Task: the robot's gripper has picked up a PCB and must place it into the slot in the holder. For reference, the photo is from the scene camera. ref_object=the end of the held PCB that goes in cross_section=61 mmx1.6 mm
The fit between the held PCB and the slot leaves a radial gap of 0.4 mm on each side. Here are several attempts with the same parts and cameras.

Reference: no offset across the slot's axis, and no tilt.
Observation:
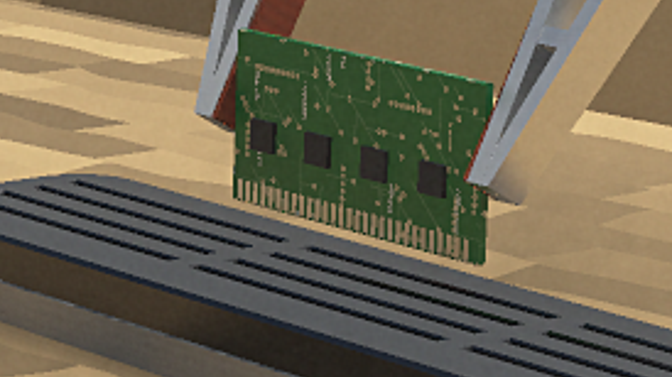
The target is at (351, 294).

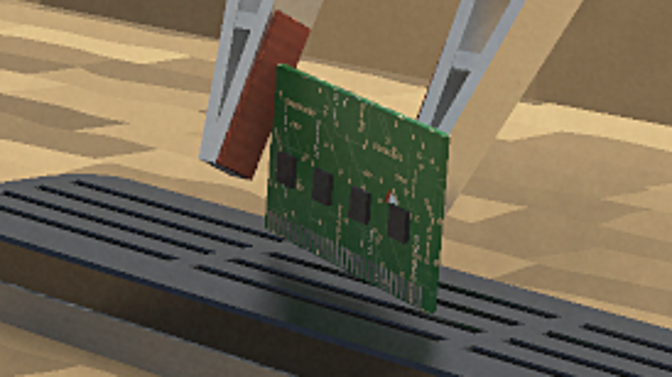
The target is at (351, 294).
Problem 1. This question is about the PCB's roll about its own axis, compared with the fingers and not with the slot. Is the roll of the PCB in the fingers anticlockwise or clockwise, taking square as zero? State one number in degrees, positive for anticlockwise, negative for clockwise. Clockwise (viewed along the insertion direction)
-15

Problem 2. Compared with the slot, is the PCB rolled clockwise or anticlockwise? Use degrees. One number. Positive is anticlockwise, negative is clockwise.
-15

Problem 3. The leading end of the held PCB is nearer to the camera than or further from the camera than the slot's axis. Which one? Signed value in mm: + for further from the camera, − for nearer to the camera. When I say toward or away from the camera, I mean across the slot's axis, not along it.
8.0

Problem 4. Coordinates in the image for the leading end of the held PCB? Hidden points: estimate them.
(346, 269)

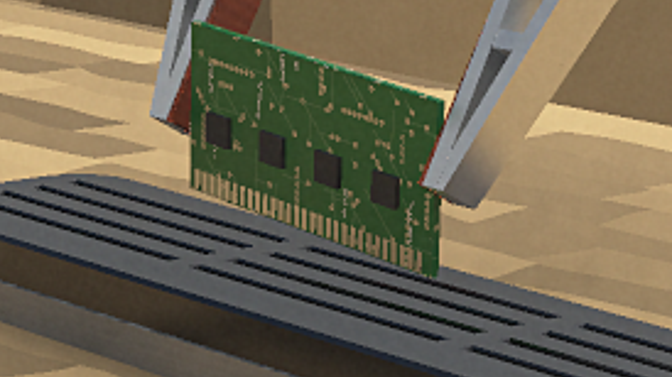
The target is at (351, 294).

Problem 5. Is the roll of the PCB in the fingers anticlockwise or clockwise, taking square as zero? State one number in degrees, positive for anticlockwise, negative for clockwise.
0

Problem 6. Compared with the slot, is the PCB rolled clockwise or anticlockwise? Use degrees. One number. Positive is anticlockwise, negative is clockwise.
0

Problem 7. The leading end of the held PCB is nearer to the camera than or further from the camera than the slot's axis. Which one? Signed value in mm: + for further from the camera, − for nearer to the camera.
-0.7

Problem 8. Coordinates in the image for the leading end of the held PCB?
(309, 231)

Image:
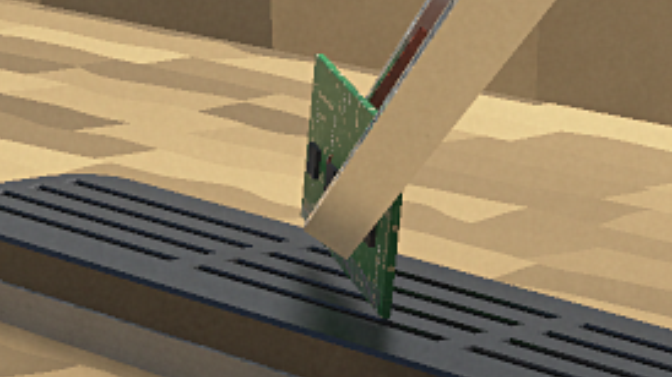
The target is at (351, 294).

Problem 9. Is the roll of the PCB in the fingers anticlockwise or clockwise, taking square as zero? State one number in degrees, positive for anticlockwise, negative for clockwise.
18

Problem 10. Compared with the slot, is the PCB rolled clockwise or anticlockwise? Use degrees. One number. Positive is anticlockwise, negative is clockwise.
-29

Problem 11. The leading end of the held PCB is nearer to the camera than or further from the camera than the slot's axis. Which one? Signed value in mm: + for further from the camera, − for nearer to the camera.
9.2

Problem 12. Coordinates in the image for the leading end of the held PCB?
(343, 266)

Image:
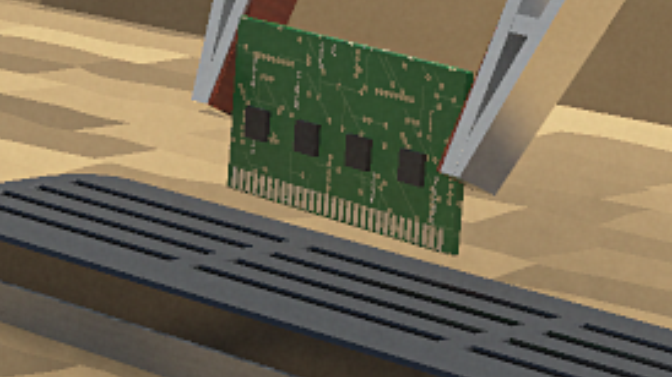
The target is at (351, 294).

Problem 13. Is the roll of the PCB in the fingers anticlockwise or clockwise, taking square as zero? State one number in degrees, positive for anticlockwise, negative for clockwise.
0

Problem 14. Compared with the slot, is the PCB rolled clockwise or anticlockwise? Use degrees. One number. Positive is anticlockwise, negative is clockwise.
-4

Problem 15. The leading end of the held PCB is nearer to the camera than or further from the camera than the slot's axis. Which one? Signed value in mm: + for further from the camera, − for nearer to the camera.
-2.6

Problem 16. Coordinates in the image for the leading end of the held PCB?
(338, 220)

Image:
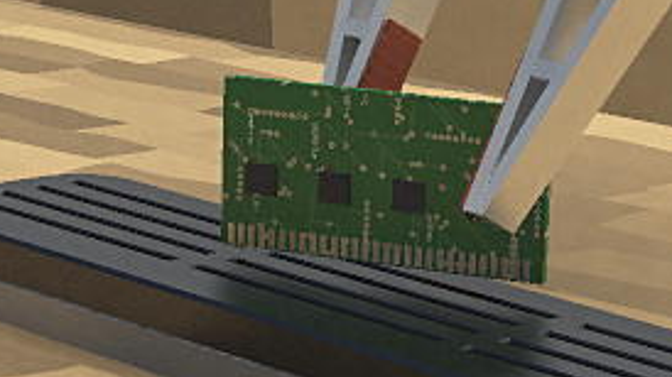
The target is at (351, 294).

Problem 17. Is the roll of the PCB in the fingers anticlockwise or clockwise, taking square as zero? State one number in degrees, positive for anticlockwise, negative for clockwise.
23

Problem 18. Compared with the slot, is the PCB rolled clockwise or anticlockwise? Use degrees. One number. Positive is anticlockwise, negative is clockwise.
23

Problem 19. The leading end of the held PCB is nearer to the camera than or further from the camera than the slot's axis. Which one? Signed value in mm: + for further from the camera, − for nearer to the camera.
12.4

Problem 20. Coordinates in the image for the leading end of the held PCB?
(380, 263)

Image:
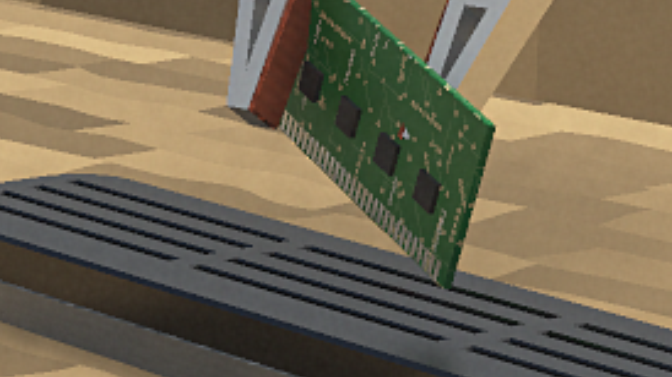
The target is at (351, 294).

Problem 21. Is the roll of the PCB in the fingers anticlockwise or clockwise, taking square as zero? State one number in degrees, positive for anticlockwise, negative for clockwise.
-26

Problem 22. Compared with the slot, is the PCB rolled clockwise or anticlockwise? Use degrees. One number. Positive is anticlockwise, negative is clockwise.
-13

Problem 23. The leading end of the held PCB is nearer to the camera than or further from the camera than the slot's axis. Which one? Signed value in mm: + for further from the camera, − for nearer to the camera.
8.9

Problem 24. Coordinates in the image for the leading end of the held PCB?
(360, 205)

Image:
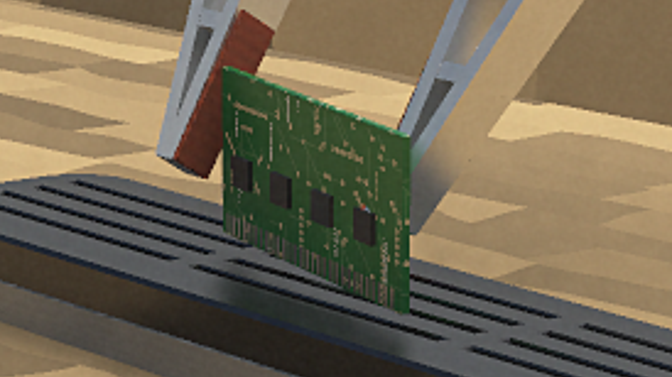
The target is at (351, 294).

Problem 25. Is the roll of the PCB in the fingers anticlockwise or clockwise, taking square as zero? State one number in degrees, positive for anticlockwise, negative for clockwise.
-12

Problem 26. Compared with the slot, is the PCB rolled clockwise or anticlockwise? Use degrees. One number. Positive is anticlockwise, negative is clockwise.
-12

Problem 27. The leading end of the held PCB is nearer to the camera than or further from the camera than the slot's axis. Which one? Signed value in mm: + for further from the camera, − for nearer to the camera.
3.8

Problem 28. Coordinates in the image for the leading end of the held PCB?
(312, 271)
